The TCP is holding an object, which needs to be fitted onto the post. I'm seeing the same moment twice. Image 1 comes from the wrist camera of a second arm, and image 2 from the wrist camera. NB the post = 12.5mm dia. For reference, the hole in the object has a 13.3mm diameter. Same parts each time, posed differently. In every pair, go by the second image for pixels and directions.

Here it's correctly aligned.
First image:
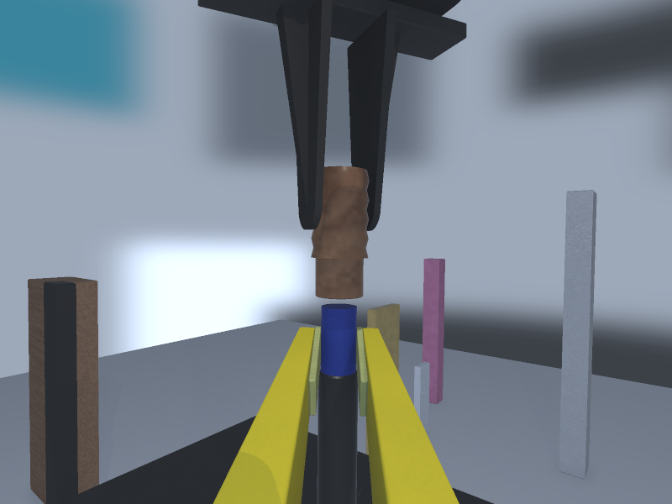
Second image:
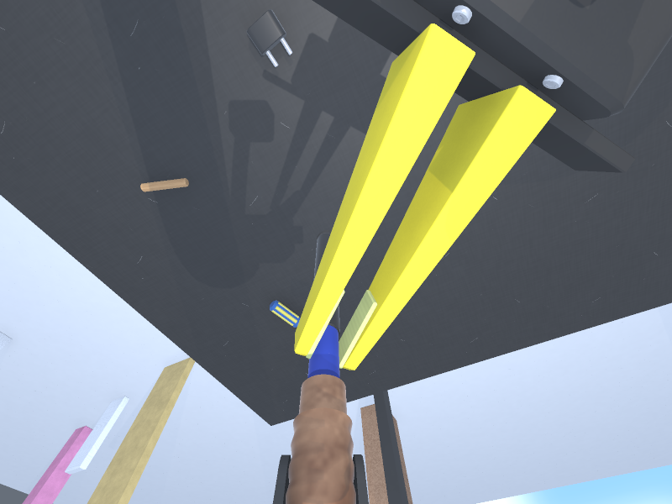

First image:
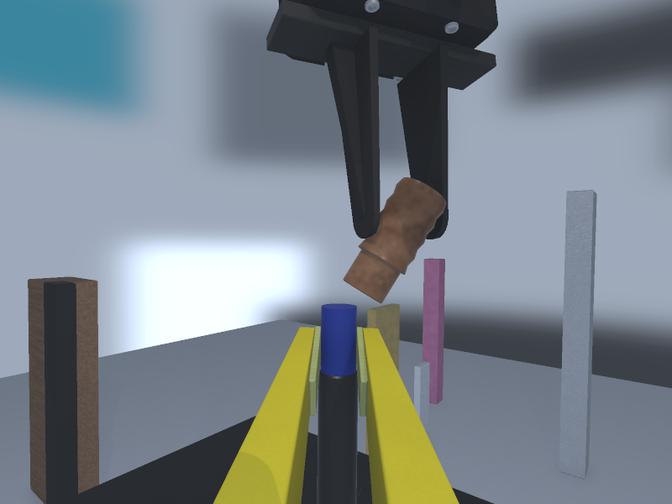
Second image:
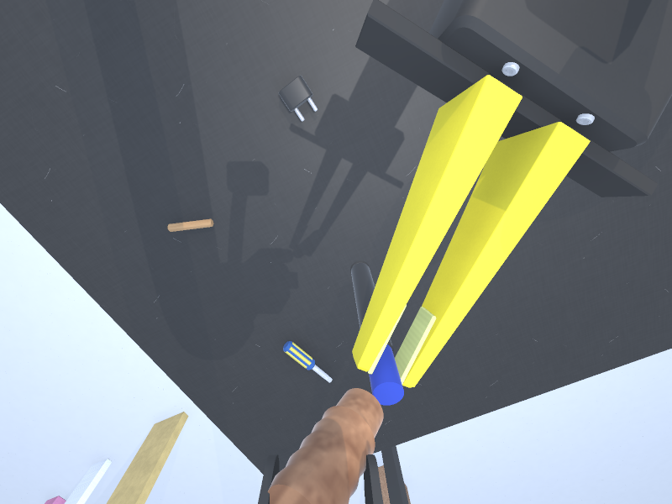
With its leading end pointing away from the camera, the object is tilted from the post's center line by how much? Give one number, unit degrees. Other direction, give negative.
17
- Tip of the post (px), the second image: (388, 393)
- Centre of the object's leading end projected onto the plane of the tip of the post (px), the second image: (361, 398)
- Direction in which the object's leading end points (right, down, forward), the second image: [0.47, -0.16, 0.87]

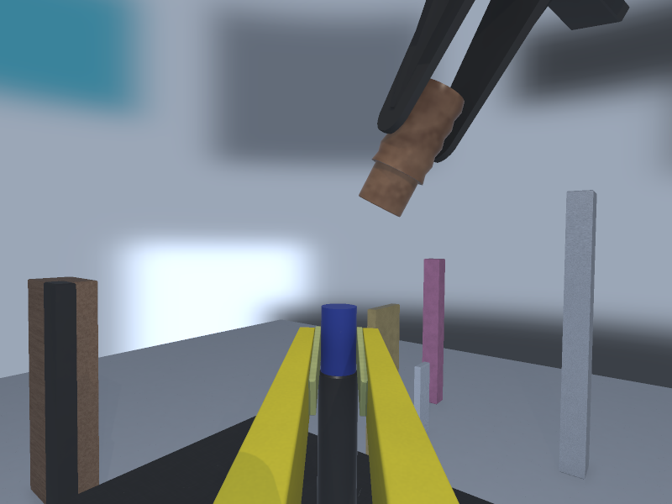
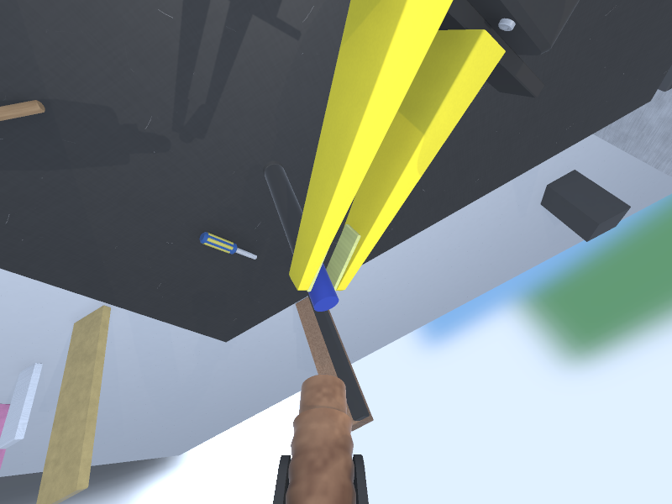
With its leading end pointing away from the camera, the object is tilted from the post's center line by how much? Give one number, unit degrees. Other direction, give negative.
23
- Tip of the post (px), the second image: (326, 304)
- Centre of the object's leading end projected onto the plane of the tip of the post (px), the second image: (298, 308)
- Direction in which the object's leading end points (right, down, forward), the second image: [-0.02, -0.52, 0.85]

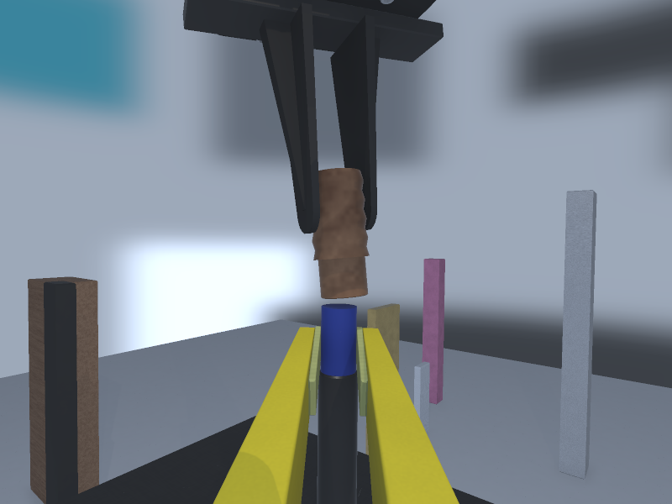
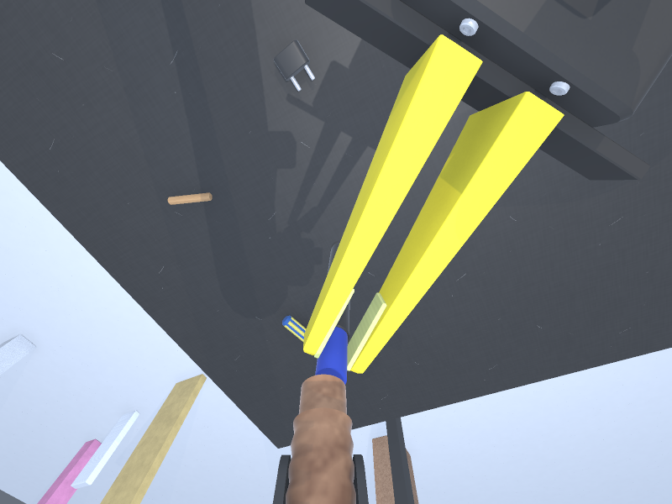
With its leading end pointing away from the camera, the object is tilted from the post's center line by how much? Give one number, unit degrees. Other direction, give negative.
-4
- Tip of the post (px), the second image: (330, 379)
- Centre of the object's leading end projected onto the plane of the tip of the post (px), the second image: (324, 380)
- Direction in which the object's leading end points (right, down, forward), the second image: [-0.02, -0.52, 0.85]

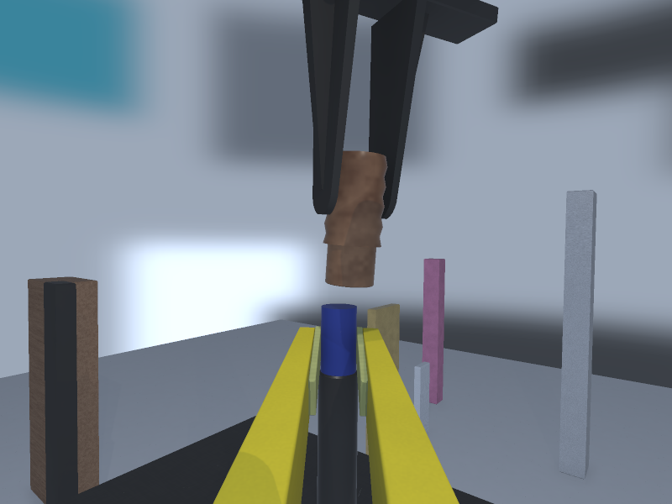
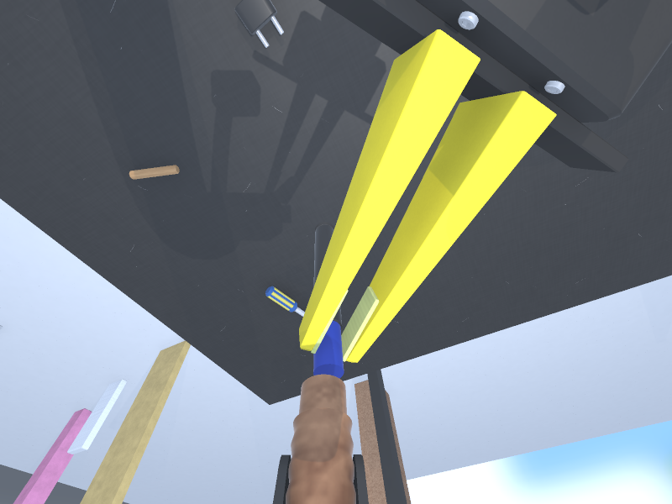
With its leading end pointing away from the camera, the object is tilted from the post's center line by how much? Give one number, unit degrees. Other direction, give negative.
4
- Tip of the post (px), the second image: (328, 372)
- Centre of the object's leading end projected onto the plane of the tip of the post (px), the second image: (323, 368)
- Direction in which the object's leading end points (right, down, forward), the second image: [-0.02, -0.52, 0.85]

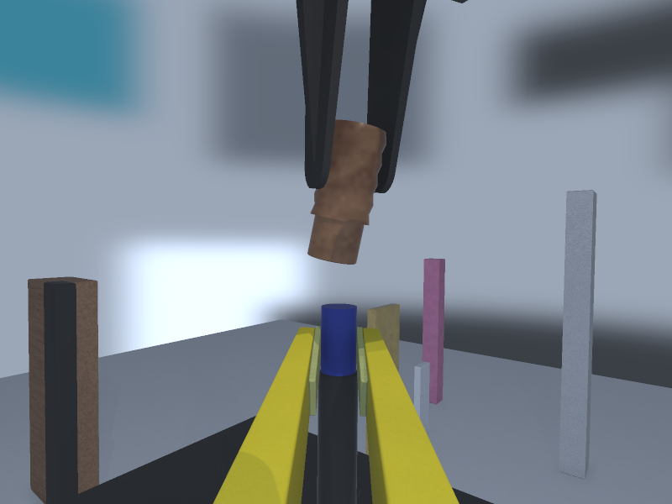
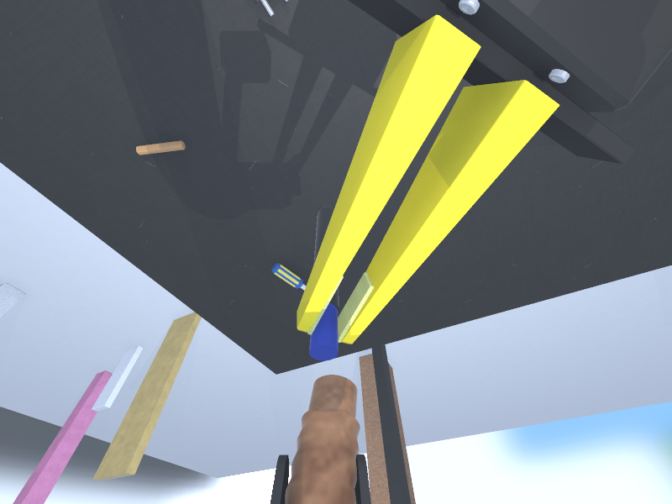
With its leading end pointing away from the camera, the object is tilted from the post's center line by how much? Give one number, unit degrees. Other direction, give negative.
9
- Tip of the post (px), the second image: (323, 353)
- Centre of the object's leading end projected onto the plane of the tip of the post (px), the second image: (335, 348)
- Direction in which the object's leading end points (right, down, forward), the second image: [0.12, -0.51, 0.85]
